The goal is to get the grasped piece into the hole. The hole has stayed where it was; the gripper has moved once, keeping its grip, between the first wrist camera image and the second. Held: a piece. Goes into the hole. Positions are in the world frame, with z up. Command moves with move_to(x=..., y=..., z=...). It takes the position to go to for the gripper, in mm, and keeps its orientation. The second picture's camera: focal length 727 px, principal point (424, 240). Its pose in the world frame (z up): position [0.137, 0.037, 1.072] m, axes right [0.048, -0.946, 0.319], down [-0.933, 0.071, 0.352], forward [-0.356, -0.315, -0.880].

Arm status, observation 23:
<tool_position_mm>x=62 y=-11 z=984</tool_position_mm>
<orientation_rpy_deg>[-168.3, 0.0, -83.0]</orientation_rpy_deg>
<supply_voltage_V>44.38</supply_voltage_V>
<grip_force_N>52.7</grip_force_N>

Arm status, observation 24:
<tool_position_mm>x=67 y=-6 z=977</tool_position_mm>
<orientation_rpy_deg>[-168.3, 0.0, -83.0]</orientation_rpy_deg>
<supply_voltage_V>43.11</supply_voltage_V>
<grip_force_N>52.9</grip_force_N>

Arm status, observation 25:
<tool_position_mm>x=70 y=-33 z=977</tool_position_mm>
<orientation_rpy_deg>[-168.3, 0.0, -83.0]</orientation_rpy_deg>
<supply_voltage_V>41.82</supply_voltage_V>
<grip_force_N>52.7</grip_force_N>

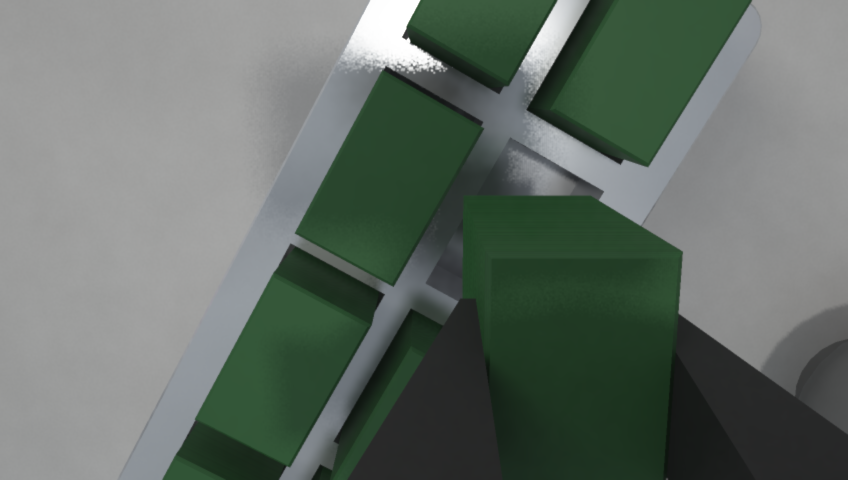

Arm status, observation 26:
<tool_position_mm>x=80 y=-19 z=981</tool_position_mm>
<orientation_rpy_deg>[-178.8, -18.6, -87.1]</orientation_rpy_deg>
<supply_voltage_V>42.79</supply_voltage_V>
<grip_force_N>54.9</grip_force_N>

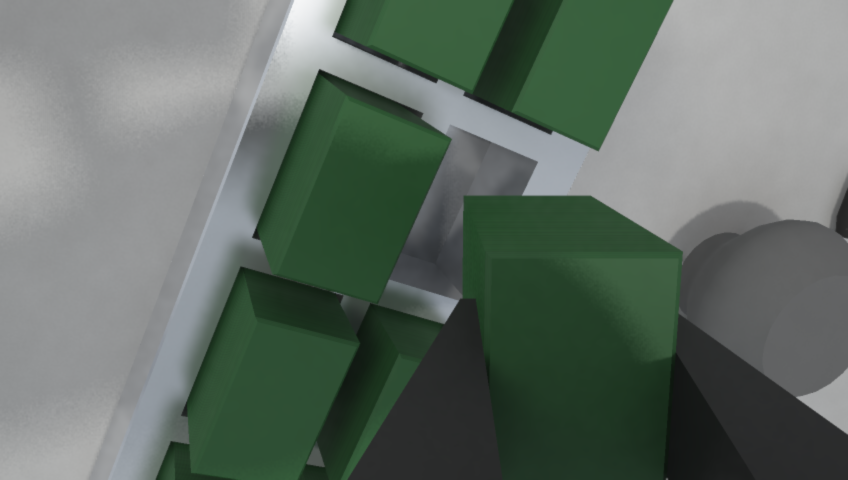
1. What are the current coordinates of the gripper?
x=80 y=-19 z=981
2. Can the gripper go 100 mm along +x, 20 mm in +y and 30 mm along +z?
move_to(x=180, y=1, z=1011)
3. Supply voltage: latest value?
42.79 V
